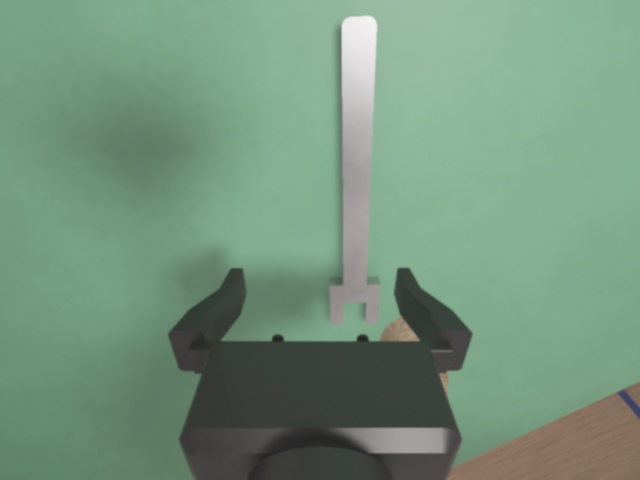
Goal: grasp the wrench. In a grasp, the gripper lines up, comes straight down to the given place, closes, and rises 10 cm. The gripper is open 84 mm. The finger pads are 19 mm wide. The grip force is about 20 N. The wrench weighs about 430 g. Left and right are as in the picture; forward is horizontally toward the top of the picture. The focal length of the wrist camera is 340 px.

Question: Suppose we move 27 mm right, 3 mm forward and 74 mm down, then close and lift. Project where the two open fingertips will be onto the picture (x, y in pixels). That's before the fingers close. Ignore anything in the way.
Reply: (299, 217) and (412, 217)

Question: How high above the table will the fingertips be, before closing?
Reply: 5 mm

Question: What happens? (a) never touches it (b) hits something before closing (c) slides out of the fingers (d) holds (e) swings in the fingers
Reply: d

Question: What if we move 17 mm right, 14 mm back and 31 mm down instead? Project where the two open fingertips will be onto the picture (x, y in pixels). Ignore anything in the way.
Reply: (282, 268) and (409, 268)

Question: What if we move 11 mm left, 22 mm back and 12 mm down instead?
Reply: (235, 298) and (370, 298)

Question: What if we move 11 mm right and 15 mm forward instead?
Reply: (262, 259) and (419, 258)
